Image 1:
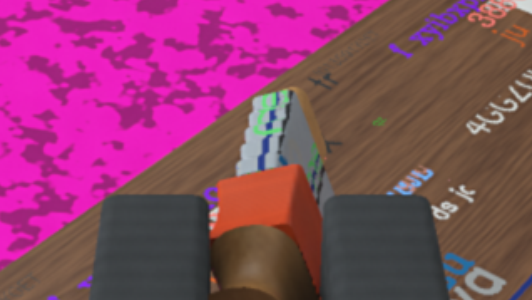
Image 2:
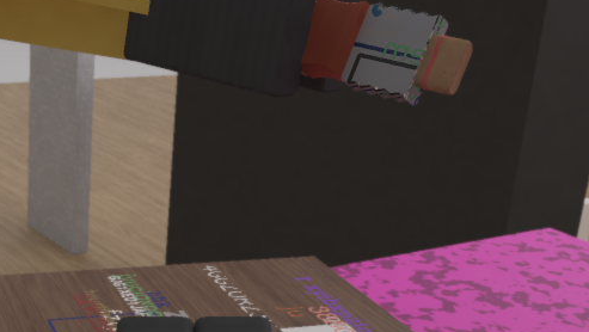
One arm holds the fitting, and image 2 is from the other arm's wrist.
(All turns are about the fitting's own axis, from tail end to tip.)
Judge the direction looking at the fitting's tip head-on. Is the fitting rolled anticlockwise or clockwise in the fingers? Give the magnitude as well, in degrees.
20° clockwise
